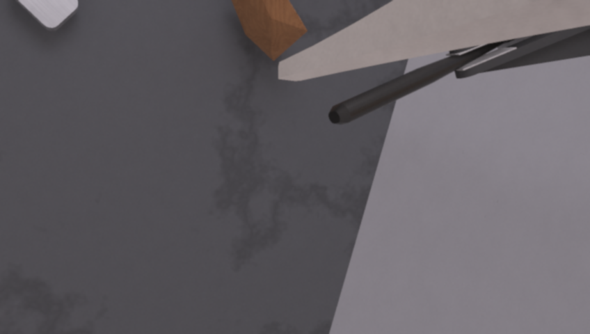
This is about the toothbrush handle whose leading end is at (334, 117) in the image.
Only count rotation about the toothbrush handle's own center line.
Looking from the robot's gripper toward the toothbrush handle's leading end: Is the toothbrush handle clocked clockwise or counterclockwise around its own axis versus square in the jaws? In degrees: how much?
Clockwise, 7°
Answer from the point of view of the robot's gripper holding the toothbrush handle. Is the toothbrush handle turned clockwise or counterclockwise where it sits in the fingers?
Clockwise
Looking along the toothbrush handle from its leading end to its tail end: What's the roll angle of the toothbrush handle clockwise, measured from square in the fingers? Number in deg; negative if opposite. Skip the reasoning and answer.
-7
